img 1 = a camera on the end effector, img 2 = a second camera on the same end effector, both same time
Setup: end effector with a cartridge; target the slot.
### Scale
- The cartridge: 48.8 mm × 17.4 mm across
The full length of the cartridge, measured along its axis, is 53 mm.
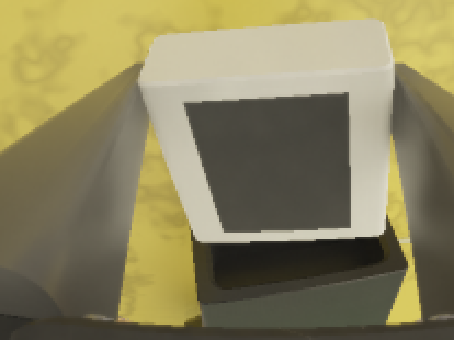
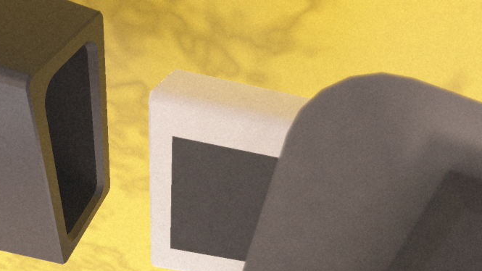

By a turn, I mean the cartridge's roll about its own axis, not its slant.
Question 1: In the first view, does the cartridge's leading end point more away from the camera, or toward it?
Away

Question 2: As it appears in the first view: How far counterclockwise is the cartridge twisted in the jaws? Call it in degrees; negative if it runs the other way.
-3

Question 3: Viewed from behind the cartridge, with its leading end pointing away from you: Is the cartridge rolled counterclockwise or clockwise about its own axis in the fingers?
Clockwise
